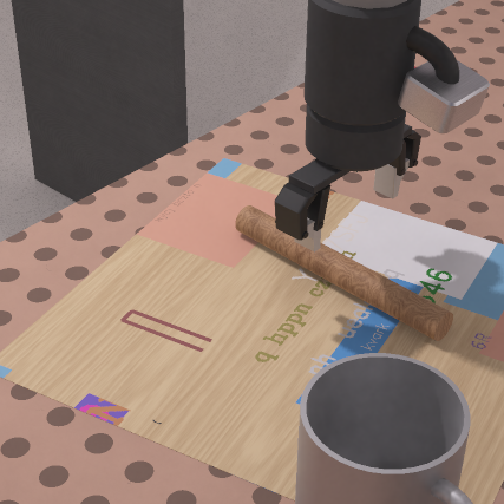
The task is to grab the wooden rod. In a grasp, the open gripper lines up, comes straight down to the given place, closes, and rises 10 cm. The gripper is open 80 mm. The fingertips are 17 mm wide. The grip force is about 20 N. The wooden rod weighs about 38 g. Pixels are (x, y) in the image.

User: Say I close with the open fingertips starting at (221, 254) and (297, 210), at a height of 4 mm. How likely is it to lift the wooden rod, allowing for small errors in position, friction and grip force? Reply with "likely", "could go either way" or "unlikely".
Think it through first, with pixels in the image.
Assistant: Way in: clear.
The fingers overlap it by 17 mm from their tips.
Width at the pads: 20 mm
Once gripped, the pads press on it head-on.
Weight: about 38 g
Center of mass: (338, 269), 77 mm horizontally from the middle of where it's gripped
The pads can hold that.
Answer: likely
